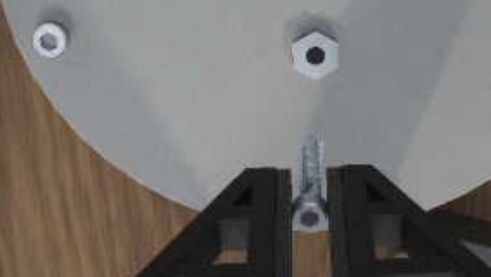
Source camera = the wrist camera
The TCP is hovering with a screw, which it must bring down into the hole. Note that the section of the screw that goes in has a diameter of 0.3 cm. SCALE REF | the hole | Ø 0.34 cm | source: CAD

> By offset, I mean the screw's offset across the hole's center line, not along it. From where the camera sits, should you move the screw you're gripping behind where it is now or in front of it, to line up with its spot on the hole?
In front
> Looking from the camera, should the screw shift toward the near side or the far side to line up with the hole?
Near side
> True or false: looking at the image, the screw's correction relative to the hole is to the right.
True
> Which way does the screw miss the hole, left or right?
left
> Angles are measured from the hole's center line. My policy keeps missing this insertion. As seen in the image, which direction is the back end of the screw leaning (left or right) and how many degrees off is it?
Left, 3 degrees
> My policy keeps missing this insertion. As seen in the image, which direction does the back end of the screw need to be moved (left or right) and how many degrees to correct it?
Right, 3 degrees
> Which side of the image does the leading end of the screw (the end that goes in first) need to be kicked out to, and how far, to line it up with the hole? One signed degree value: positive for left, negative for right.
3°
